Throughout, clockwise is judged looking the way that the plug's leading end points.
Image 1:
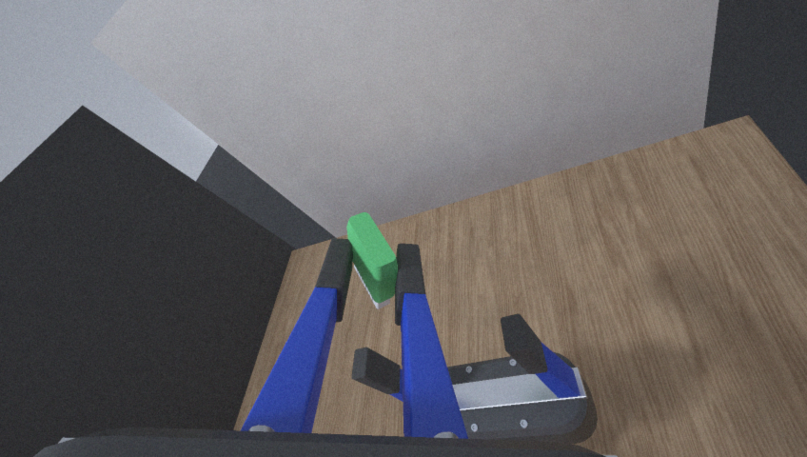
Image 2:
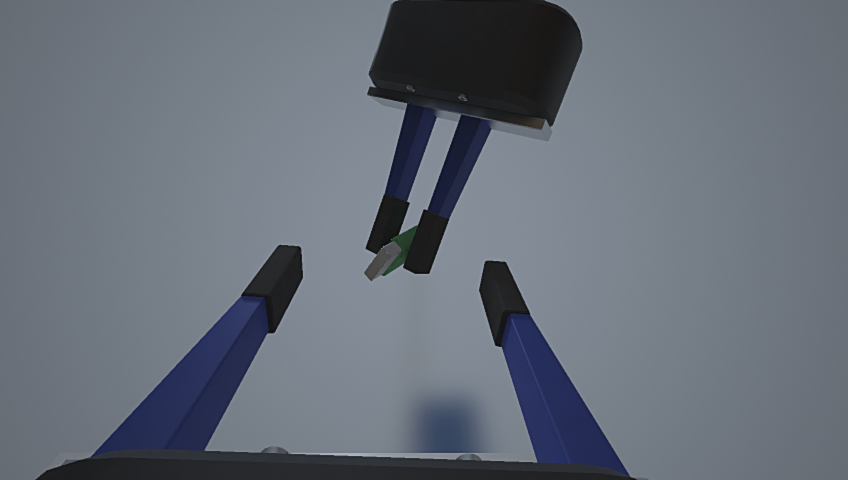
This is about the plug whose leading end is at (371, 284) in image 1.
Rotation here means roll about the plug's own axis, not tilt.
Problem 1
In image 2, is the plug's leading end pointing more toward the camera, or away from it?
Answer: toward
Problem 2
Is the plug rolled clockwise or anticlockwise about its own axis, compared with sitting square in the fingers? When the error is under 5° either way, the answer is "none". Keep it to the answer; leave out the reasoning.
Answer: anticlockwise
